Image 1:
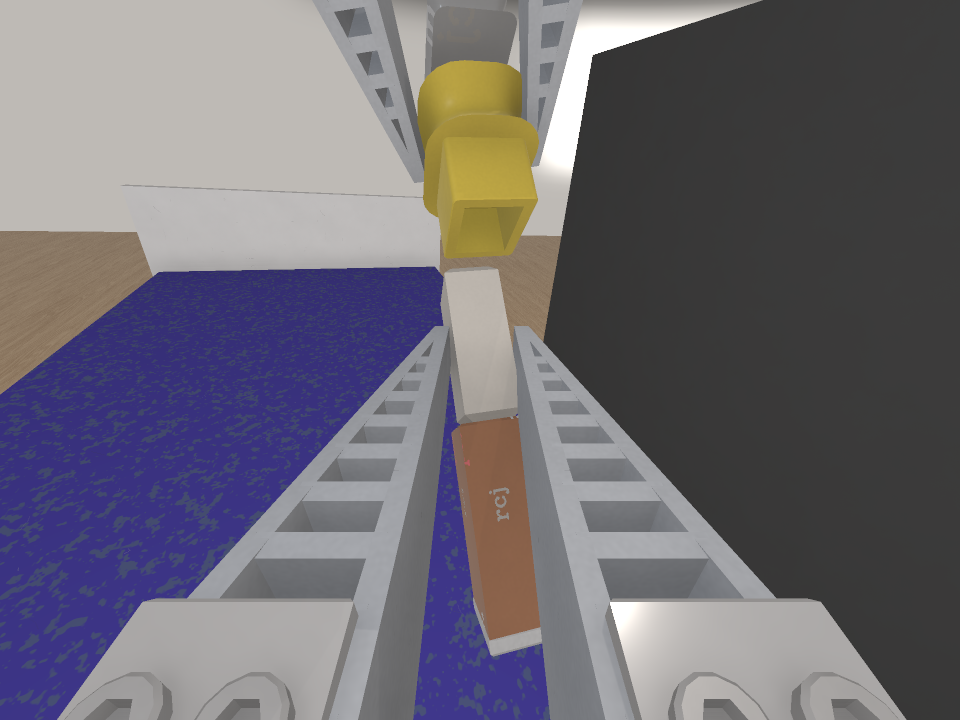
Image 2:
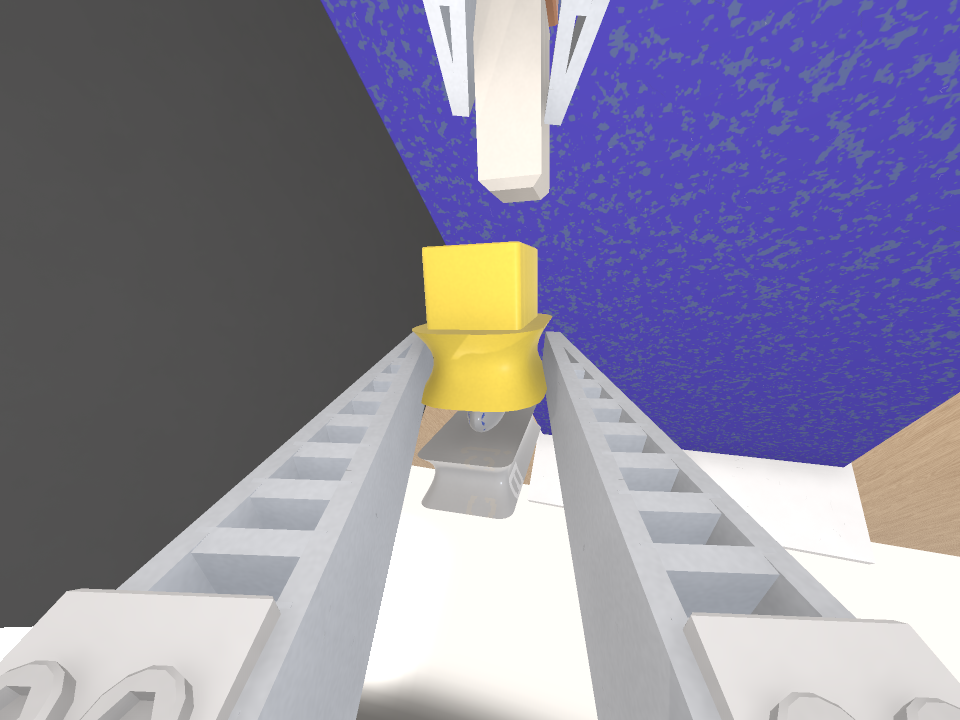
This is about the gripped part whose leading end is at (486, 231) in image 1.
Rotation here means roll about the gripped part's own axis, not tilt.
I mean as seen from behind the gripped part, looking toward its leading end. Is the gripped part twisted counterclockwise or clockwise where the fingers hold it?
Counterclockwise
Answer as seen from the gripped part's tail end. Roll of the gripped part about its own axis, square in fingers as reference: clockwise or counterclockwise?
Counterclockwise
